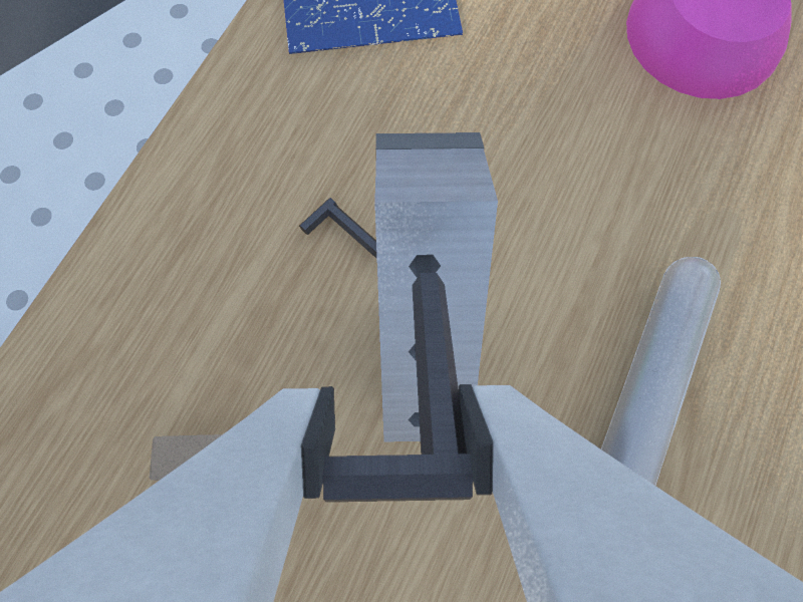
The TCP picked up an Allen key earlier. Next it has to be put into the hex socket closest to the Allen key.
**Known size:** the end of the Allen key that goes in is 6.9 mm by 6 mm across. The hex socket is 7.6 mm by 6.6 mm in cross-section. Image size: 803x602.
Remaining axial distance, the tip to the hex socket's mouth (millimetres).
12.8 mm
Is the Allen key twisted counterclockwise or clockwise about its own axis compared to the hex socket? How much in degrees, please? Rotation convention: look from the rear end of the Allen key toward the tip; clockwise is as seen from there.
0.0 deg
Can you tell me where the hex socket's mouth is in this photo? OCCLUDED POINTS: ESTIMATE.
(424, 266)
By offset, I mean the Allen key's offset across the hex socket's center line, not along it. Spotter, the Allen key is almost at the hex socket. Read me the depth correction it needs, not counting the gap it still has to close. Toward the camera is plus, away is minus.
-4.8 mm
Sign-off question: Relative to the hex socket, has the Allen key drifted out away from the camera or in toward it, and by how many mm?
In toward the camera, 4.8 mm
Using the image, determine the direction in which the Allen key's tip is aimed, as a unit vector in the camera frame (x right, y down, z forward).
[-0.02, -0.59, 0.81]
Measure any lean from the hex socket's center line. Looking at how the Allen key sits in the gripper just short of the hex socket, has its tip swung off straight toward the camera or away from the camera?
Its tip has swung 3.8° away from the camera.
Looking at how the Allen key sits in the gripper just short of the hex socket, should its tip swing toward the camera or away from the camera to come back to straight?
Its tip should swing 3.8° toward the camera.
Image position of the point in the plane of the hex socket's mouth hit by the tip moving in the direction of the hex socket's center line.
(425, 249)
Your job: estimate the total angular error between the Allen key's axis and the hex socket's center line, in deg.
3.8
